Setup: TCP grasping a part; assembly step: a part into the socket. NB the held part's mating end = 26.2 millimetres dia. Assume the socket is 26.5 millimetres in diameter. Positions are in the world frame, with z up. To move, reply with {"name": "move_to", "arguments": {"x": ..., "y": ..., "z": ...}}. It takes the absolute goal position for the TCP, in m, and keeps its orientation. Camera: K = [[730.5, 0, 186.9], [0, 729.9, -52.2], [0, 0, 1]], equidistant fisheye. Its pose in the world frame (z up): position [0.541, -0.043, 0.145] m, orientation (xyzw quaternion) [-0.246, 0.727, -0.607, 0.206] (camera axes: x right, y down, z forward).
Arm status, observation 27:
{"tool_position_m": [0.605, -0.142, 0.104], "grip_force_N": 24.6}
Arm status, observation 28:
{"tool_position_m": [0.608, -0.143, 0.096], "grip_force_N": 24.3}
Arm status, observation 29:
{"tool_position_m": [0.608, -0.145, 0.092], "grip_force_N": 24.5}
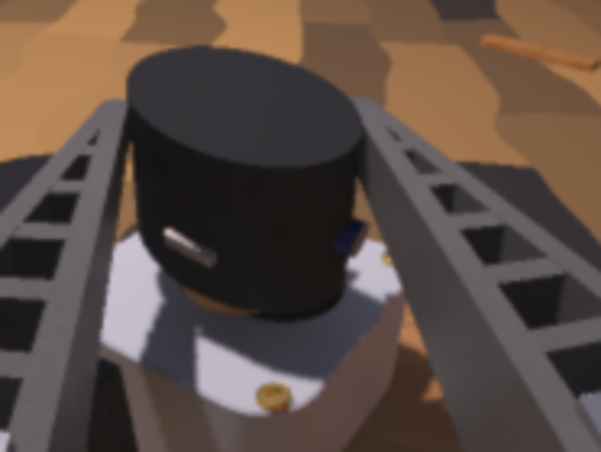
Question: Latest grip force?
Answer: 24.5 N
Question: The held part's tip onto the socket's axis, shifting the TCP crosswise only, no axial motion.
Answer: {"name": "move_to", "arguments": {"x": 0.601, "y": -0.152, "z": 0.092}}
